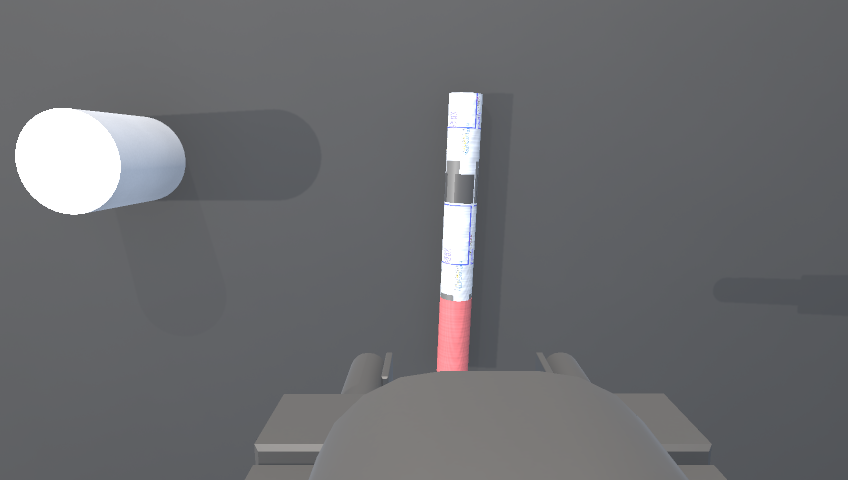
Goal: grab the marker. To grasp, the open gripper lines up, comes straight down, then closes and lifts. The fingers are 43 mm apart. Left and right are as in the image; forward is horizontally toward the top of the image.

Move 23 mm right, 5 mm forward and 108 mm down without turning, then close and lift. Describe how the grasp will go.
A finger hits the marker on the way in.

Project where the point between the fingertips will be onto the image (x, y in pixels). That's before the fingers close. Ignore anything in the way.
(496, 271)
